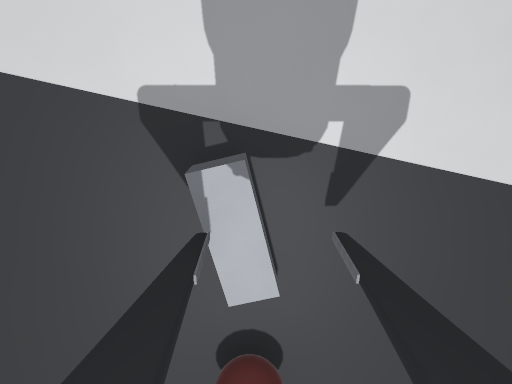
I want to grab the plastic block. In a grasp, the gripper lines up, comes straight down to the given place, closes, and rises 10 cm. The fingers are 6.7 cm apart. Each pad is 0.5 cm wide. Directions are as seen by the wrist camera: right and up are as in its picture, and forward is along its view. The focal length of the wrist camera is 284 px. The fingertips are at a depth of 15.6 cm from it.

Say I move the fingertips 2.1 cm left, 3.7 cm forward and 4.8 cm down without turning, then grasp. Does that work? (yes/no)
no
